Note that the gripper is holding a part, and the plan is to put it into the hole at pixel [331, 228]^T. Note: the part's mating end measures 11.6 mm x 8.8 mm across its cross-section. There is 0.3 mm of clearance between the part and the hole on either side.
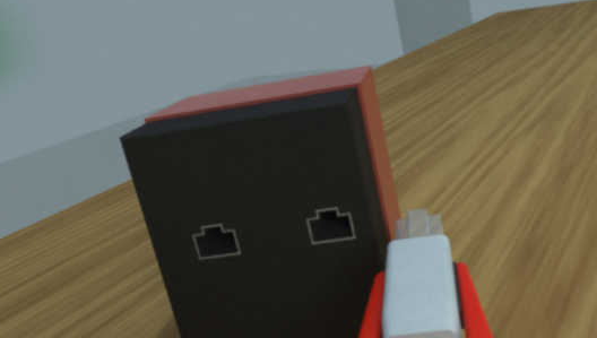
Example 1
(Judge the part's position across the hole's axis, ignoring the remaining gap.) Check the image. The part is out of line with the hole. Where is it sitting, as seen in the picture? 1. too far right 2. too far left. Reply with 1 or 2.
1
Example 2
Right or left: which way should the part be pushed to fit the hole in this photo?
It should be pushed to the left.
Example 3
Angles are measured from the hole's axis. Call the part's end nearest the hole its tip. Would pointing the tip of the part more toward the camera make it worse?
Yes
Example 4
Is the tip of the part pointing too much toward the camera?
Yes
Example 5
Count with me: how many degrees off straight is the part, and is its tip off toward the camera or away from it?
3 degrees, toward the camera.
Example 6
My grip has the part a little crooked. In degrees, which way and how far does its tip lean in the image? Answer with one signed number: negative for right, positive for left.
3°
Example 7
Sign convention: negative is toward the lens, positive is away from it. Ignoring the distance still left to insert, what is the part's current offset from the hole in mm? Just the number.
-12.2
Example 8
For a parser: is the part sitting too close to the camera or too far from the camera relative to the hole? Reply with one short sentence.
It is too close to the camera.
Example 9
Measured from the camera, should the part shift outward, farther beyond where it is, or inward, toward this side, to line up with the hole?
Outward
